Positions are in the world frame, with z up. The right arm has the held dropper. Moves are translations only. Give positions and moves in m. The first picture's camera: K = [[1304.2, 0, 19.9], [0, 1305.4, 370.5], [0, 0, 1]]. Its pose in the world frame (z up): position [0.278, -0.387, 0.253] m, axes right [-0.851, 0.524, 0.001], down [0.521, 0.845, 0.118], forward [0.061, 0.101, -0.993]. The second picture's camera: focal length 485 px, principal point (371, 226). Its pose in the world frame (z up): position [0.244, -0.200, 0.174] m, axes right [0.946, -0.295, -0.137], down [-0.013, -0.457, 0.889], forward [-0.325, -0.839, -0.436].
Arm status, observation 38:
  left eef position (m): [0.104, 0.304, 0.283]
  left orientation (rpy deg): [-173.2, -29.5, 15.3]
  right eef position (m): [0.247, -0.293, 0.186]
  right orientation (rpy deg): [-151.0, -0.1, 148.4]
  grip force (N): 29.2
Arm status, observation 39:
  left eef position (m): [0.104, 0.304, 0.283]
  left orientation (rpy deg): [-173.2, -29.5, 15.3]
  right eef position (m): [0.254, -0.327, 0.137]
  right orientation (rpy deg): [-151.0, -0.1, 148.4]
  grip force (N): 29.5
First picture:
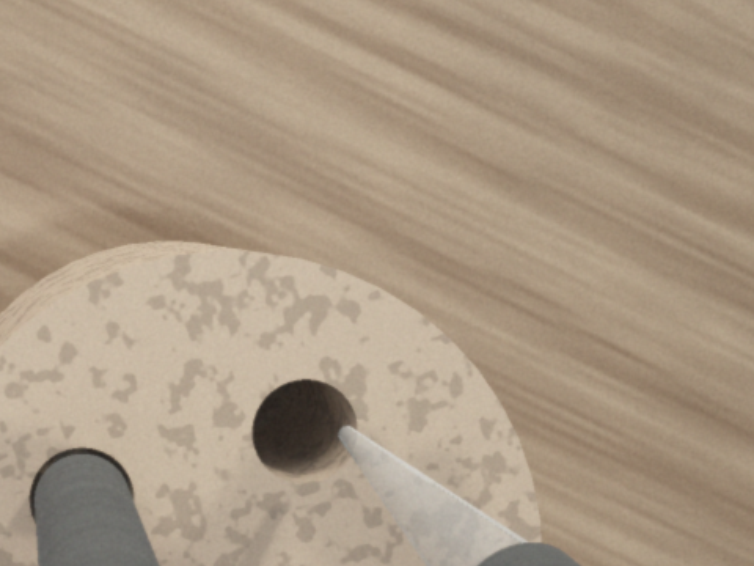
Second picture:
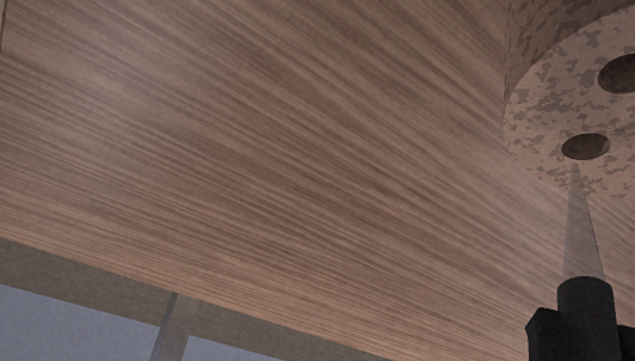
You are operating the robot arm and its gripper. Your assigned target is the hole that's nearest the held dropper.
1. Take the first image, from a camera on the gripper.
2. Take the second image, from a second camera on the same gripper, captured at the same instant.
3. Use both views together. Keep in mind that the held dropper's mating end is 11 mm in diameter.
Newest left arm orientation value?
[-173.2, -29.5, 15.3]
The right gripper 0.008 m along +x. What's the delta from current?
[0.008, 0.000, 0.000]
